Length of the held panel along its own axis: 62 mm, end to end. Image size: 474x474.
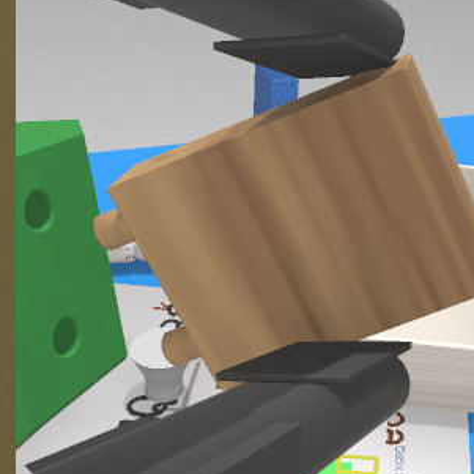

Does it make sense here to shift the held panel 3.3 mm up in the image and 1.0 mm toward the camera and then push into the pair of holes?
Not yet. Swing the held panel's rear end 20° down in the image and 3° toward the camera, pivoting on its leading end. Turn it 5° clockwise, as seen from its rear end. Then make that move, and push it straight in.

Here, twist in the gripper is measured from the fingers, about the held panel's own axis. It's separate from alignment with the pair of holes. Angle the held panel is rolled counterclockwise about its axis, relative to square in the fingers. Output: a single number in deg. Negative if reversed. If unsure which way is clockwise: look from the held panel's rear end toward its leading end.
22
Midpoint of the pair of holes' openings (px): (54, 275)
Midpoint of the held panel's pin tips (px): (137, 293)
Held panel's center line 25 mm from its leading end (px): (261, 245)

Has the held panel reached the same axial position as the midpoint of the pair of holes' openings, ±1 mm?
No
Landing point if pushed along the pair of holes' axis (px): (56, 292)
